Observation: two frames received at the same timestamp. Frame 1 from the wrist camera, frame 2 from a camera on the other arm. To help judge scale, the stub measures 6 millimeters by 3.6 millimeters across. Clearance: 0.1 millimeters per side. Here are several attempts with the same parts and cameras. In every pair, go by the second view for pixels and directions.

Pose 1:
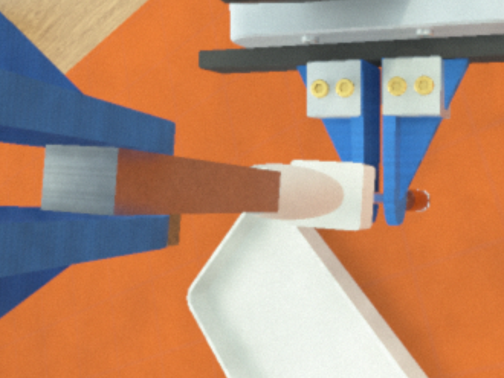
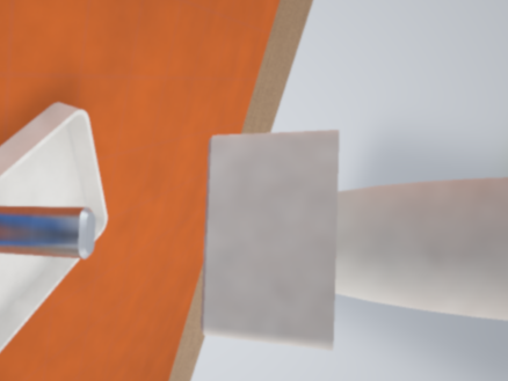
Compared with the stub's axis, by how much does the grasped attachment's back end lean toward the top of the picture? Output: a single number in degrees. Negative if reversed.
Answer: 0
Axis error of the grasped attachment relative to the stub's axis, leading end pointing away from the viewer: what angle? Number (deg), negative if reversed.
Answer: 0
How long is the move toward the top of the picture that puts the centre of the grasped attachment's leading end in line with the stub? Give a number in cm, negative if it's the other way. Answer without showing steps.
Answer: 0.0
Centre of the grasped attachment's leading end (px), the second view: (218, 237)
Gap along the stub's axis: 1.5 cm

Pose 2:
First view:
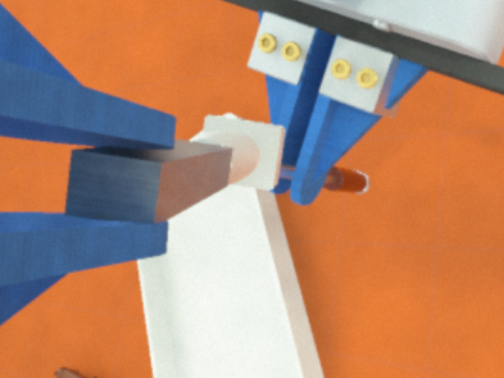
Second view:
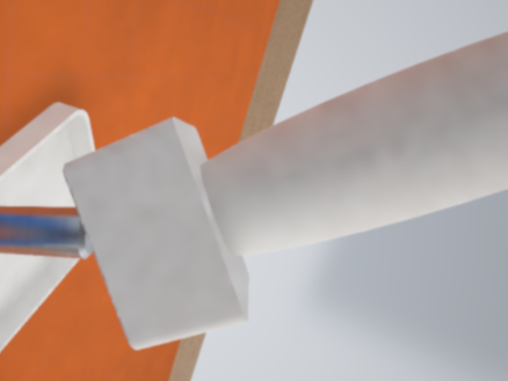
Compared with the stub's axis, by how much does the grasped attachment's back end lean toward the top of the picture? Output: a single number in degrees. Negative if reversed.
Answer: 20
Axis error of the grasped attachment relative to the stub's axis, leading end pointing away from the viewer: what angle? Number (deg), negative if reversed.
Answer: -1
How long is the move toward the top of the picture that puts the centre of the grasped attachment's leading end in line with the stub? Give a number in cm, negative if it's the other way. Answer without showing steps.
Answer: 0.1
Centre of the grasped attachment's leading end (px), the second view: (121, 243)
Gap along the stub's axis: 0.5 cm

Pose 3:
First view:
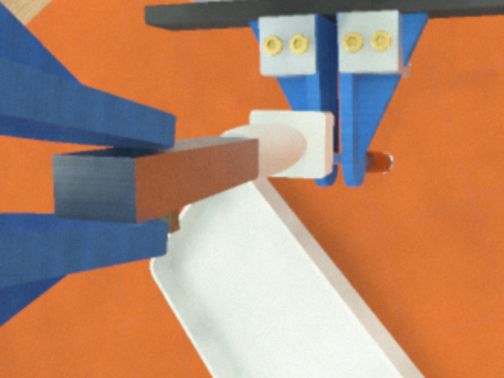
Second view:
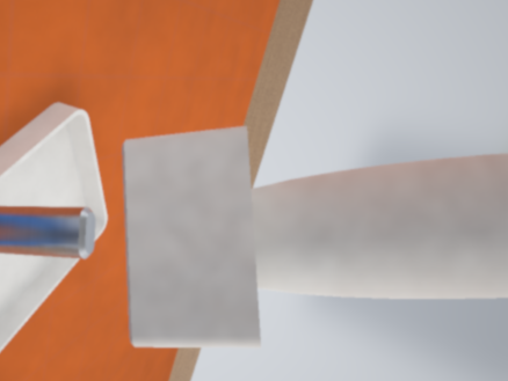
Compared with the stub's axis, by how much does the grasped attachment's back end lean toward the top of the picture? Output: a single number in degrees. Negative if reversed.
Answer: 5
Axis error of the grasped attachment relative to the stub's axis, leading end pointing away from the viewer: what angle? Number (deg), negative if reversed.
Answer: -6
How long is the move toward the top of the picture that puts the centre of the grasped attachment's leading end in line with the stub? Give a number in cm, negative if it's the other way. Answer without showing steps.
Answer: 0.1
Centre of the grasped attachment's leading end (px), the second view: (145, 244)
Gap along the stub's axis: 0.8 cm

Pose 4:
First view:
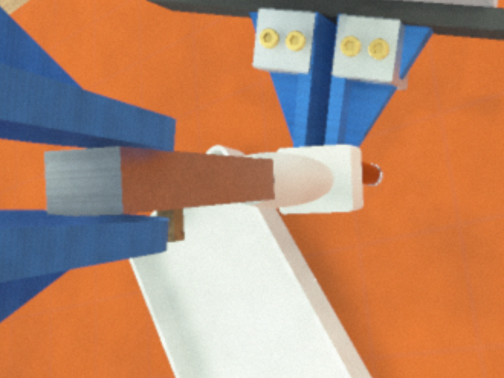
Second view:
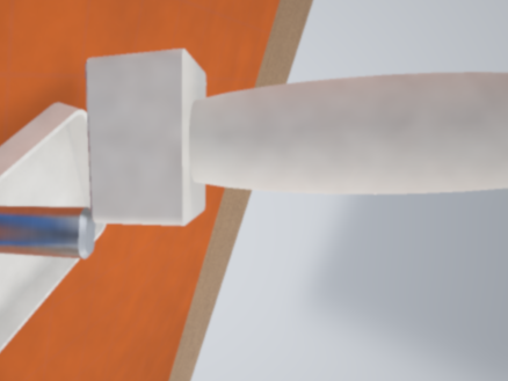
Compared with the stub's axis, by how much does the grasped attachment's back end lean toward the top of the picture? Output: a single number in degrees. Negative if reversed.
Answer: 0
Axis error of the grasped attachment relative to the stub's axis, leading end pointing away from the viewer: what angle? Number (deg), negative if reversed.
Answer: -2
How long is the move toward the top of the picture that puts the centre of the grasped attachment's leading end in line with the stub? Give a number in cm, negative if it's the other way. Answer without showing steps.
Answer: -1.1
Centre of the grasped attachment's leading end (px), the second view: (112, 144)
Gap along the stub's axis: 0.1 cm

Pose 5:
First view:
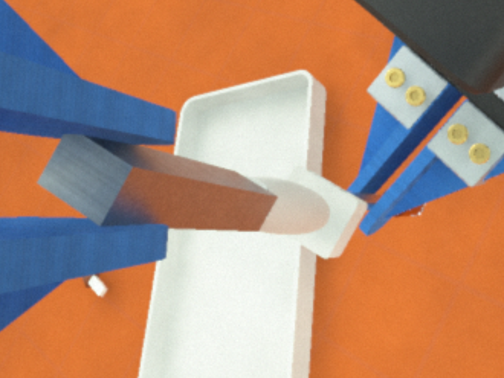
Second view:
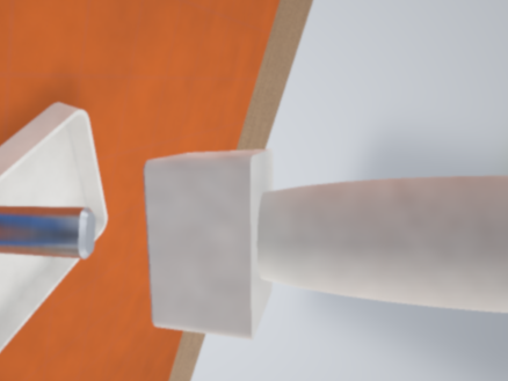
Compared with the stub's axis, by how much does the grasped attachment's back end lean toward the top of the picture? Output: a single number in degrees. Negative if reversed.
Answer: 0
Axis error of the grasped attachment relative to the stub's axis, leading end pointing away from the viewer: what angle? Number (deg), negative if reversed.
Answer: 4
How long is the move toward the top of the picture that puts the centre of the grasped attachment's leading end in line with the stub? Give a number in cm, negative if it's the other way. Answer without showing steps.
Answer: 0.0
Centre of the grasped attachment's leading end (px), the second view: (171, 232)
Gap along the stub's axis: 0.9 cm
